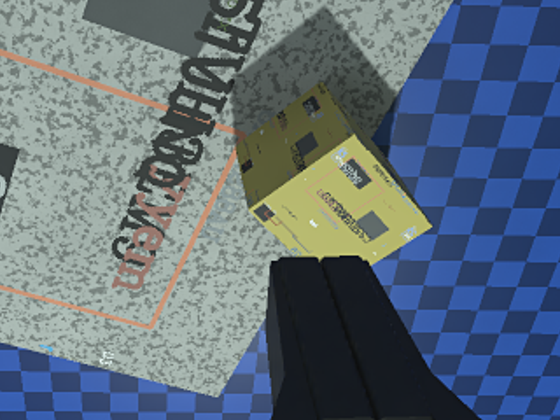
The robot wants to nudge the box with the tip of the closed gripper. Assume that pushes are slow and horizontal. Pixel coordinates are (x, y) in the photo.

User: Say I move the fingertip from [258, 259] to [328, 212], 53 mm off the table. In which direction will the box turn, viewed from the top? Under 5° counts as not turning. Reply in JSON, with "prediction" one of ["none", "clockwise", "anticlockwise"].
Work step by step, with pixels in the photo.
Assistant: In the photo, it goes mostly right.
The center of mass is at [325, 182]. Projected to the push's height, it's at [336, 206].
The push's line passes through the center of mass.
Pushing right, through the center of mass, slides it with almost no turn.
Answer: {"prediction": "none"}
